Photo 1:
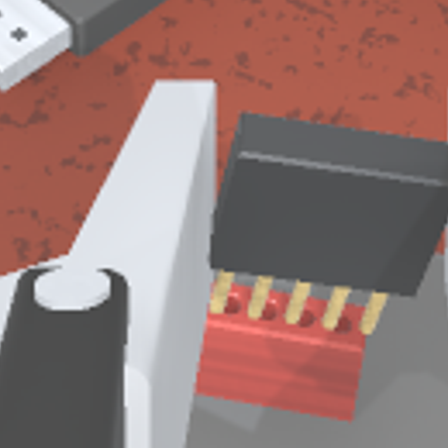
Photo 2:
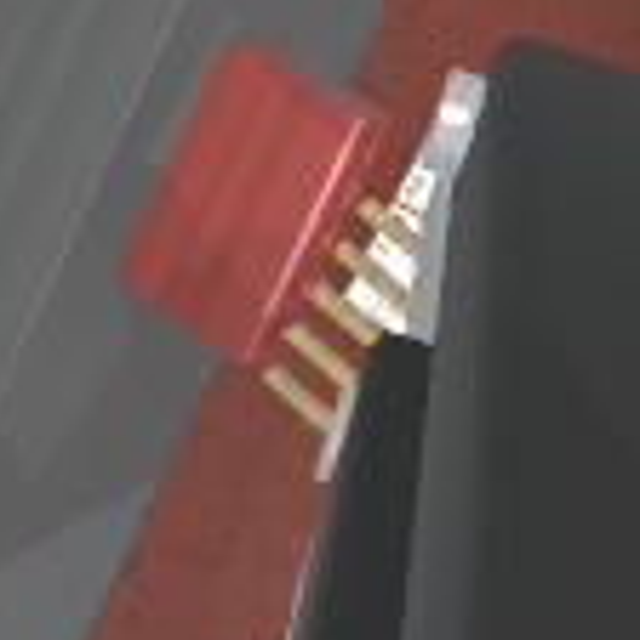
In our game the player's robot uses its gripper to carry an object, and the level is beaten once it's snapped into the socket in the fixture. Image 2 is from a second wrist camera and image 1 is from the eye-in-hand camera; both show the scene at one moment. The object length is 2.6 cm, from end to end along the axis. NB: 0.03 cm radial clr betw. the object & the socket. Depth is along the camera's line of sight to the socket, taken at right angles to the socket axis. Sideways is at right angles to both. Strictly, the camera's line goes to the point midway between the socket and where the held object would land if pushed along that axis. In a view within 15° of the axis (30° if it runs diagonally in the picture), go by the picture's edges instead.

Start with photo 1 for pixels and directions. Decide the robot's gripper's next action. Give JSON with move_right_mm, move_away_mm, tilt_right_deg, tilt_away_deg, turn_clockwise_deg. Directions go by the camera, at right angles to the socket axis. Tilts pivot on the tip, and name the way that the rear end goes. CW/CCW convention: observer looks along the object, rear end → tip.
{"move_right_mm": -2.3, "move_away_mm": 1.8, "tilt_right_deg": -7, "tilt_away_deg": 1, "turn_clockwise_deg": 7}
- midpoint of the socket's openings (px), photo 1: [267, 309]
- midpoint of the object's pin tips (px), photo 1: [291, 317]
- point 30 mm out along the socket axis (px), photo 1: [288, 98]
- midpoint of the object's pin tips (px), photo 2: [317, 289]
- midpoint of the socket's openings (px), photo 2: [321, 241]
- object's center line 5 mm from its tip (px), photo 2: [370, 335]
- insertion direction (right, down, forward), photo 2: [-0.80, -0.42, 0.43]
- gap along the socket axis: 2.0 mm
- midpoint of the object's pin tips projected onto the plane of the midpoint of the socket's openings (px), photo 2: [293, 274]
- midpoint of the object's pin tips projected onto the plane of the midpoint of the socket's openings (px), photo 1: [290, 330]
